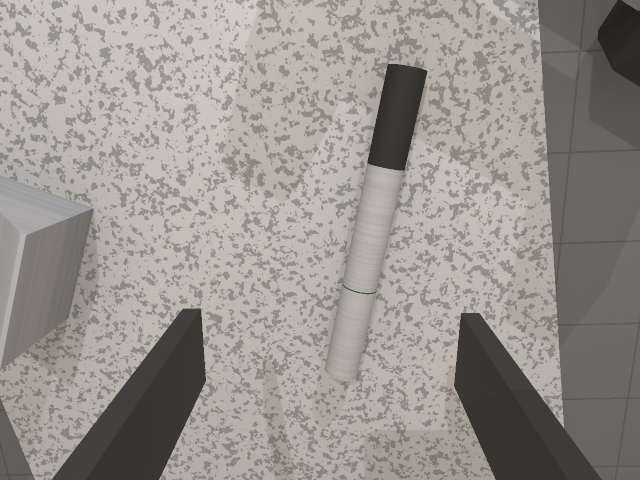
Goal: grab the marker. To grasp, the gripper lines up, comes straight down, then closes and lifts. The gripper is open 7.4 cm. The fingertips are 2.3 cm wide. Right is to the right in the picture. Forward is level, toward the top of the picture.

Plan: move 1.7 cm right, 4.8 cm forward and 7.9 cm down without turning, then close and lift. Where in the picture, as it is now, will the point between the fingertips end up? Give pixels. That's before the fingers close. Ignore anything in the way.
(370, 156)

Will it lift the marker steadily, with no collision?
Yes.

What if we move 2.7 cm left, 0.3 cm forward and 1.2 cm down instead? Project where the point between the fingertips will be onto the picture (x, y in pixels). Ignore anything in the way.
(243, 319)

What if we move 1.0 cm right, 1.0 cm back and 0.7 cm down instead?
(361, 363)
